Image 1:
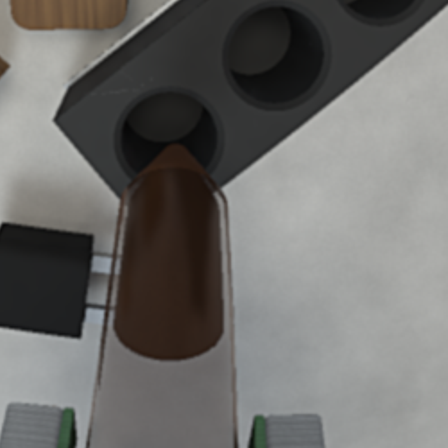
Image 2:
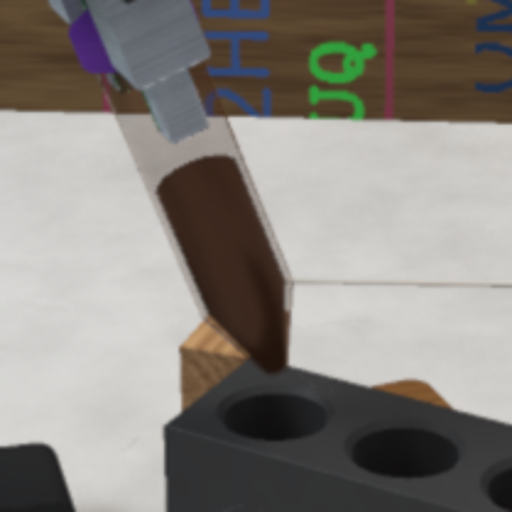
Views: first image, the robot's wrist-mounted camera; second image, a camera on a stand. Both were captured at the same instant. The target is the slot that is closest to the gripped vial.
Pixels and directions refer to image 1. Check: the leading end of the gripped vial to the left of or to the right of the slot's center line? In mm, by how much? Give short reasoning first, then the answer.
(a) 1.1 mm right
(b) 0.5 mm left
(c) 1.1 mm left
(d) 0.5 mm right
Tip at (175, 154), slot at (169, 141)
Gap along the axis ≈ 13.6 mm
Pushed straight in, it lands at (173, 140)
Its miss has a component of 3.7 px to the right
Scale that way ≈ 3.48 px/mm
Offset = 3.7 / 3.48 = 1.1 mm
Final answer: a
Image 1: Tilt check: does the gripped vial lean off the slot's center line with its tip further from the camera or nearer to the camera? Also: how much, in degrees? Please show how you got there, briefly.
If it were straight, the gripped vial would be seen about 17° from end-on
It's seen about 36° from end-on
Its tail end leans 36 - 17 = 19° further from the camera, so its tip points nearer to the camera
Final answer: nearer, 19°
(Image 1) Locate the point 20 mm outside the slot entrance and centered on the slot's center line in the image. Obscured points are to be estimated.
(172, 161)
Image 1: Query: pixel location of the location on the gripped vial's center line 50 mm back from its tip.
(170, 287)
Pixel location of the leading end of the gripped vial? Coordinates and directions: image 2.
(276, 369)
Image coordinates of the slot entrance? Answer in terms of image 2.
(275, 411)
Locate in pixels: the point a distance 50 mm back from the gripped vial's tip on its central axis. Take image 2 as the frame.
(212, 214)
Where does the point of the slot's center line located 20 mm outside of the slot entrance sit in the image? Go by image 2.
(274, 346)
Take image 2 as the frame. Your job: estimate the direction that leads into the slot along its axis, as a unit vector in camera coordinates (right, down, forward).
[0.04, 0.92, 0.39]
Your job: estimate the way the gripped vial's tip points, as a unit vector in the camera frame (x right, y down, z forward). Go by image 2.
[0.37, 0.84, 0.39]
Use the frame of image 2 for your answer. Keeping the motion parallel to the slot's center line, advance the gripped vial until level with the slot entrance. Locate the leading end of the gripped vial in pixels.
(277, 413)
